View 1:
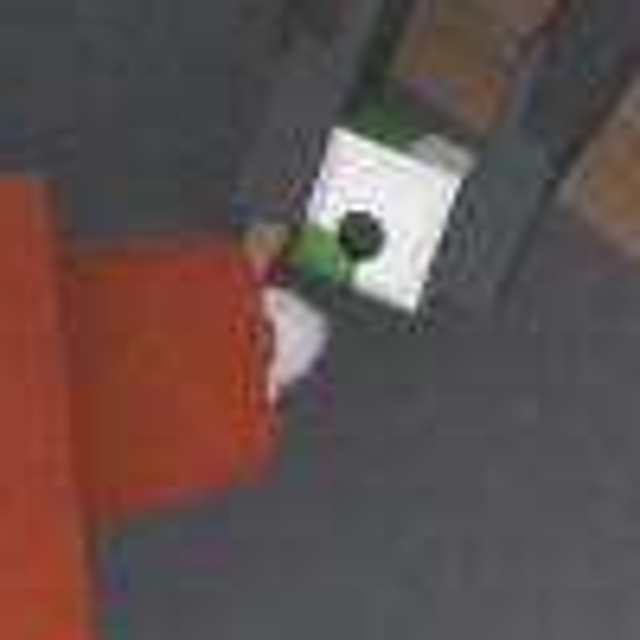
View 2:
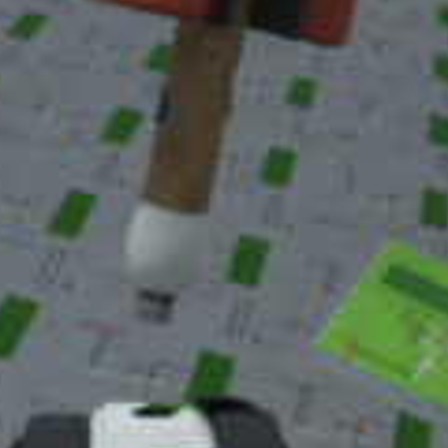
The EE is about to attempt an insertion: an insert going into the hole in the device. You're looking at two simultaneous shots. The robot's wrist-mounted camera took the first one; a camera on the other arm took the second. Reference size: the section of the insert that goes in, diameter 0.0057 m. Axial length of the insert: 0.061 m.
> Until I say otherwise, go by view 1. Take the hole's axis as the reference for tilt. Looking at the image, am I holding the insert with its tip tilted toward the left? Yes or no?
No
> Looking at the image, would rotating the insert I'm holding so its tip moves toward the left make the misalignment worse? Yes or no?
No
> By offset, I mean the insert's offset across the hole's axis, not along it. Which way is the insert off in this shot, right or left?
It's off to the left.
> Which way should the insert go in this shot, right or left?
It should go right.
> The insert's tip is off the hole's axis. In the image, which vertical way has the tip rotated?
Down
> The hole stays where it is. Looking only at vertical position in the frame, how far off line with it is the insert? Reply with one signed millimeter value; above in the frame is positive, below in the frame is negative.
-8.6 mm
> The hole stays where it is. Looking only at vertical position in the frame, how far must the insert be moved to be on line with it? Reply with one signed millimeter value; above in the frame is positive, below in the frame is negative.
+8.6 mm
